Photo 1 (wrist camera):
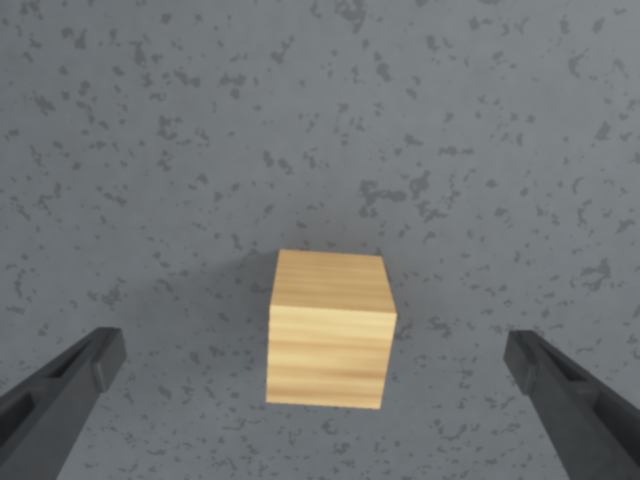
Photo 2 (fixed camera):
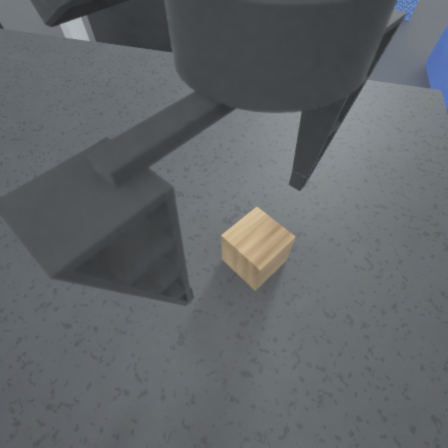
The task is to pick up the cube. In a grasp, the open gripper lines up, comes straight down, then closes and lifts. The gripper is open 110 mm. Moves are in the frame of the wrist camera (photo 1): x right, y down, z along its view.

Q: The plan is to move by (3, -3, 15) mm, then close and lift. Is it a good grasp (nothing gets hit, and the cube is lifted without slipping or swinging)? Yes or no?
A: Yes
